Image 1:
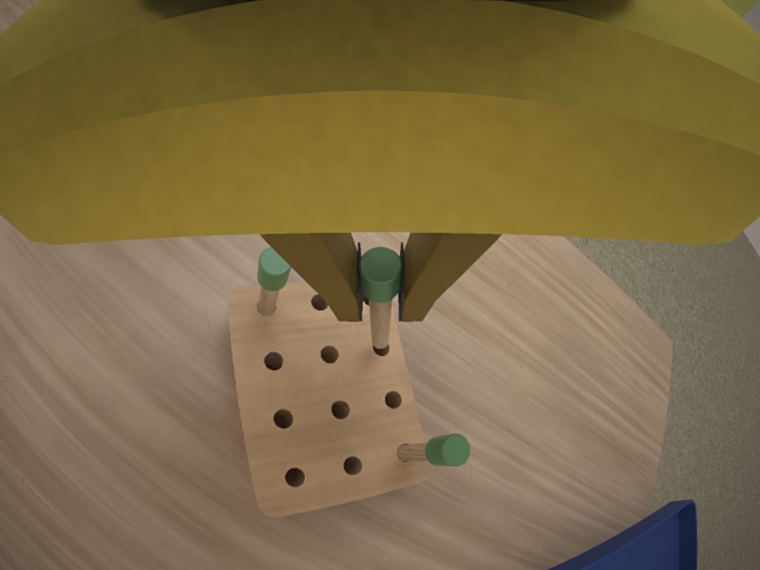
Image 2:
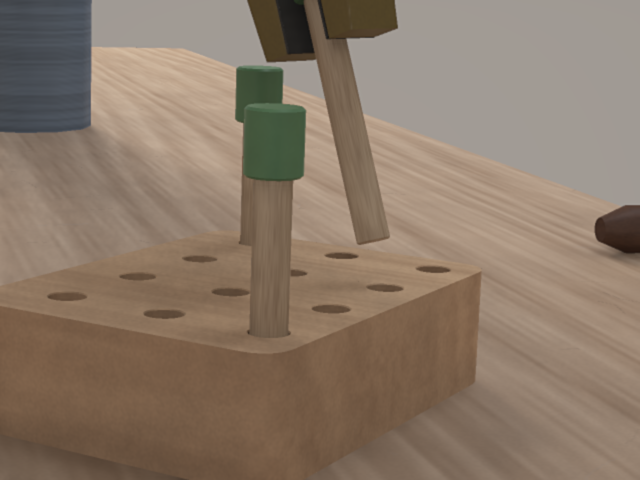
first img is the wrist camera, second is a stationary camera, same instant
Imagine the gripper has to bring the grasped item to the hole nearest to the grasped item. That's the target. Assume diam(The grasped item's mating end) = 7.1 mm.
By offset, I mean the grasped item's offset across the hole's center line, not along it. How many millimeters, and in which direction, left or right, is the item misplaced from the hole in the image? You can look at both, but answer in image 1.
3.7 mm, left

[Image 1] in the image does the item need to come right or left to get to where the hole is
right

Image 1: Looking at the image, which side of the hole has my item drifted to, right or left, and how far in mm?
Left, 3.7 mm

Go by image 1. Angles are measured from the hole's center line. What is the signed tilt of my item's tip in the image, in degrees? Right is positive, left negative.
20°
